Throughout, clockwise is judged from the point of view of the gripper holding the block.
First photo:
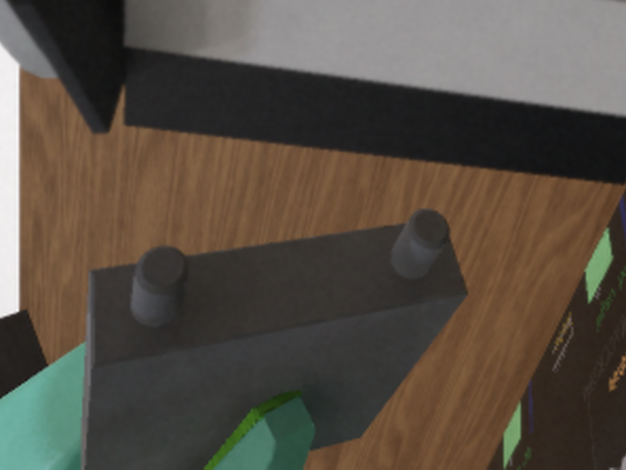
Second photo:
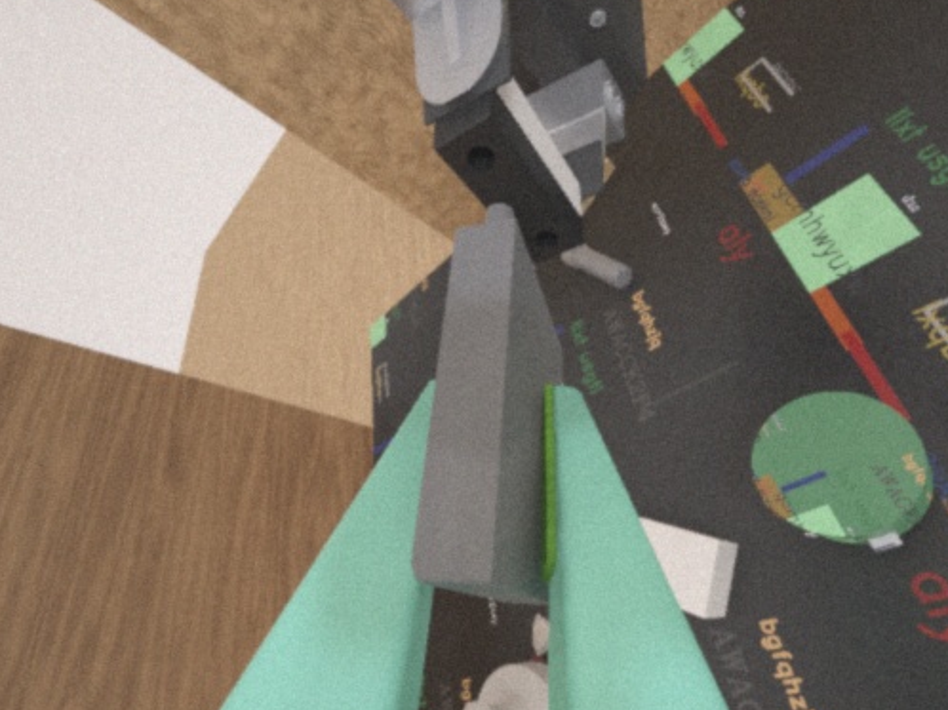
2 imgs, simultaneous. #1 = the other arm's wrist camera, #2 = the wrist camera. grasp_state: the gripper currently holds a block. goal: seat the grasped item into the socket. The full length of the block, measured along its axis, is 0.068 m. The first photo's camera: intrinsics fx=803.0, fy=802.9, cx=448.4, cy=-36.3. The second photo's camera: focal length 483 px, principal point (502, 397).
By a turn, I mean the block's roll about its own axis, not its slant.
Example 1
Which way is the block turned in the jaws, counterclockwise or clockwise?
Counterclockwise
